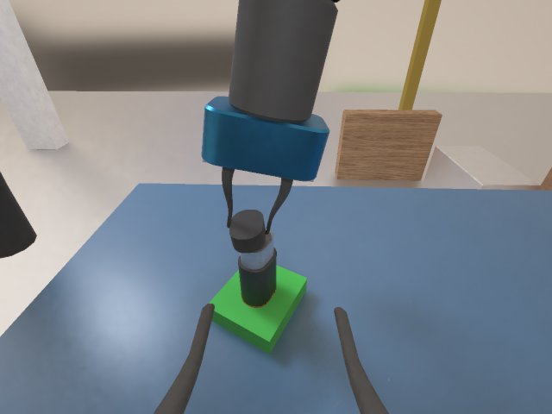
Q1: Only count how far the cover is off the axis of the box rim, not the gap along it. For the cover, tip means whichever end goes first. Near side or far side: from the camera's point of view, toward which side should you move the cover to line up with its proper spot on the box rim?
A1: Far side
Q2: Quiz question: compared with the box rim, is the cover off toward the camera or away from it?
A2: Toward it
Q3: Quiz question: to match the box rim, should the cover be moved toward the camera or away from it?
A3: Away from it
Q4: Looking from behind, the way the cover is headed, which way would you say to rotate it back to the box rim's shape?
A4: Clockwise.
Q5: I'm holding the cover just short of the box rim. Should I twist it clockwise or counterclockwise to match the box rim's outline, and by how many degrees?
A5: Clockwise, 28 degrees.
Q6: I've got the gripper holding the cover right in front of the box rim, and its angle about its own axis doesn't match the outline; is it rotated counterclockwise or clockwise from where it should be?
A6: It's rotated 28° counterclockwise from where it should be.
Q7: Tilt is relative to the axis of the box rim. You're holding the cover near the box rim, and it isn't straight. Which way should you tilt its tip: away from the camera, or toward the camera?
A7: toward
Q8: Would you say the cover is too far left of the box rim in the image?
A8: Yes
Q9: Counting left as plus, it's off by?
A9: 7.2 mm
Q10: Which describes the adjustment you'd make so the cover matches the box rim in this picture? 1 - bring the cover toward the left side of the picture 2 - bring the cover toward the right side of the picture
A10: 2
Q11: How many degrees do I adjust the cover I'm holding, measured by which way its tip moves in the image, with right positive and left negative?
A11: -6°
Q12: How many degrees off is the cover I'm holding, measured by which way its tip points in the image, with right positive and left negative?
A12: 6°
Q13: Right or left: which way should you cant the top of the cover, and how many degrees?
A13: Right, 6 degrees
